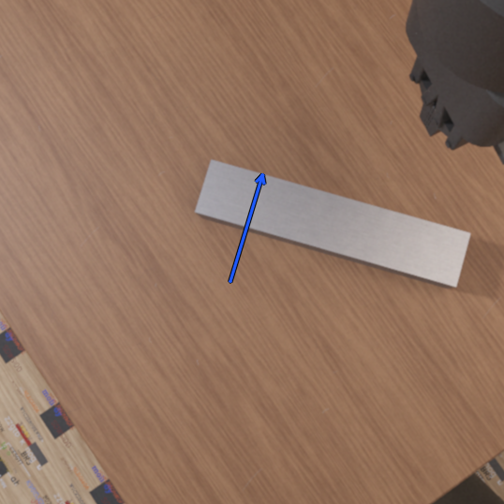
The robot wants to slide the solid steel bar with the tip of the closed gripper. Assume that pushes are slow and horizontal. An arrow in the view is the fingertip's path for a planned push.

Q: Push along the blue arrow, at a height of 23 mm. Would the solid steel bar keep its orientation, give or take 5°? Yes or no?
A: No
